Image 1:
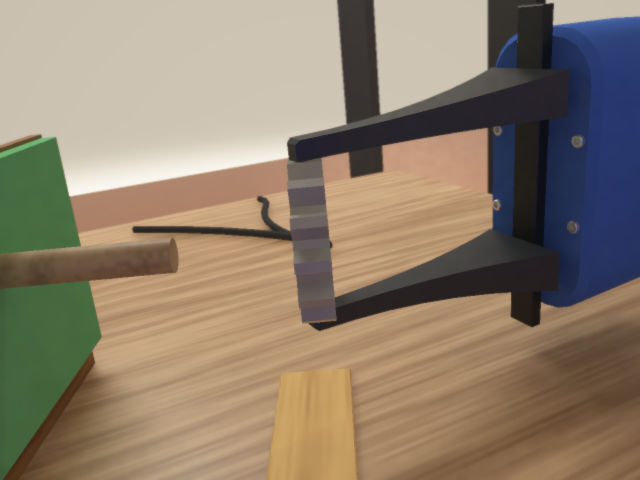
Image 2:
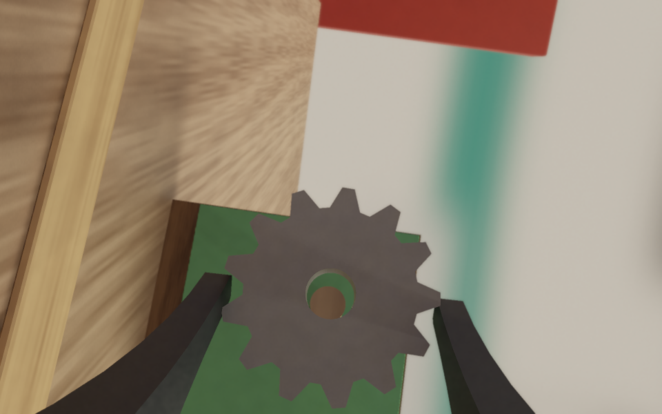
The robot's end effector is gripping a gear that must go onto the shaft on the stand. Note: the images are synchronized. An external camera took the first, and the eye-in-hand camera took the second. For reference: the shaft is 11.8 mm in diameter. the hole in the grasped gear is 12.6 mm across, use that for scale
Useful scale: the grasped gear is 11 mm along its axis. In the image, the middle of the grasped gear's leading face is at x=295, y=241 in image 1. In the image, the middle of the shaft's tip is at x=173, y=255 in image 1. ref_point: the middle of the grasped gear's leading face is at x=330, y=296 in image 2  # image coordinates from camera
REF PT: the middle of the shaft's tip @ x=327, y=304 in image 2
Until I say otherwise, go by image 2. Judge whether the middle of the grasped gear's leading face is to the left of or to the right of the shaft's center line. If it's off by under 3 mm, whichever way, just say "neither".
neither
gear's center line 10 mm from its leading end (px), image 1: x=325, y=239
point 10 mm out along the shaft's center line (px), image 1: x=203, y=252
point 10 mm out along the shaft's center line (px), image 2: x=327, y=302
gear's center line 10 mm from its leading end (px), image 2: x=330, y=293
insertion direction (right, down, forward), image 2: [0.00, 0.20, 0.98]
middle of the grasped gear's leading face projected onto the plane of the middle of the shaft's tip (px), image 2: x=329, y=304
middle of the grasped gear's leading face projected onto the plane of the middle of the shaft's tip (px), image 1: x=173, y=253
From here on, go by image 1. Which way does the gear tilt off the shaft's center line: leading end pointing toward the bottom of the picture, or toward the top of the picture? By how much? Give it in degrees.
0°
